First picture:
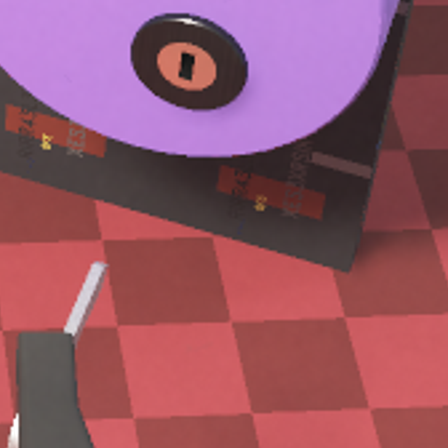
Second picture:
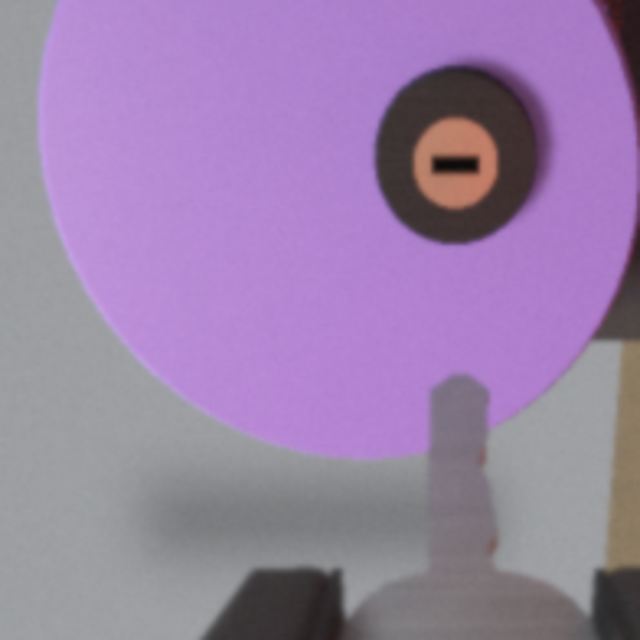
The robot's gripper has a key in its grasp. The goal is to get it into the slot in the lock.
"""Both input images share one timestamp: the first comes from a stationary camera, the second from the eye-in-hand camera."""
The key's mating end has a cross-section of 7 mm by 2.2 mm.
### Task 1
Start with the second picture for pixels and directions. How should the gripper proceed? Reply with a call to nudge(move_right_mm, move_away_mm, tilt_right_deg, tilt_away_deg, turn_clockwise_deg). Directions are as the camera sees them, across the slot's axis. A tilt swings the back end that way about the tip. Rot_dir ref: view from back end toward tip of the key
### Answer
nudge(0.0, 0.3, 0, 0, 0)
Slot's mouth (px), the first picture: (186, 66)
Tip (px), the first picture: (101, 266)
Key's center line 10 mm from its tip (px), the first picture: (86, 302)
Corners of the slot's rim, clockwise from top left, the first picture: (182, 51), (195, 55), (191, 81), (178, 77)
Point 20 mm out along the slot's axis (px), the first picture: (160, 127)
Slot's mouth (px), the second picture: (455, 164)
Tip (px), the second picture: (460, 383)
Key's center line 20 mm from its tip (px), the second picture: (464, 498)
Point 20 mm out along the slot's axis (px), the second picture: (456, 221)
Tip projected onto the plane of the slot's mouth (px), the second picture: (455, 162)
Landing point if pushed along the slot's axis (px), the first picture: (188, 66)
